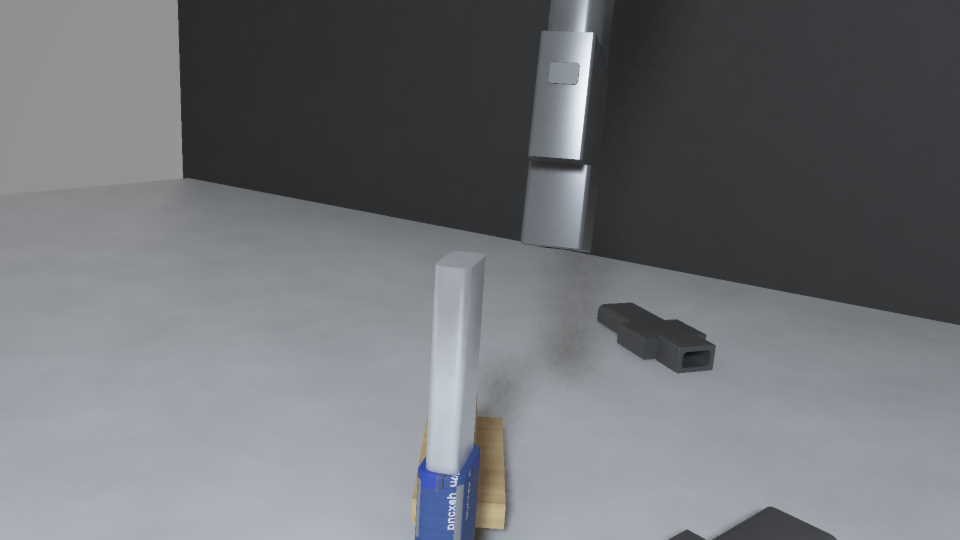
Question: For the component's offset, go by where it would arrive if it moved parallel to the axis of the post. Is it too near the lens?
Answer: No
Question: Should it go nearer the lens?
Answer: Yes
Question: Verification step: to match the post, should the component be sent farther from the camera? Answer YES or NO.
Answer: NO
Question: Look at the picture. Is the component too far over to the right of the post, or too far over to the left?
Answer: right
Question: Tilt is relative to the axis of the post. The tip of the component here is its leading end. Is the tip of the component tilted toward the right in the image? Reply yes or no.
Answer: no
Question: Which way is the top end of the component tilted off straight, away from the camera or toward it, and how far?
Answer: Away from the camera, 13 degrees
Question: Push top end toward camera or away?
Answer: toward
